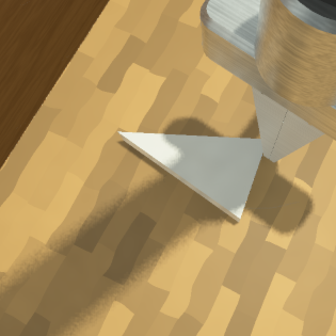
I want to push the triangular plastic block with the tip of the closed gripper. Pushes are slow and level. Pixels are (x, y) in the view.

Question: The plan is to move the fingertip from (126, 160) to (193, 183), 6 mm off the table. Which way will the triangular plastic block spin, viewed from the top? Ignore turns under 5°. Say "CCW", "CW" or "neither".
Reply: neither
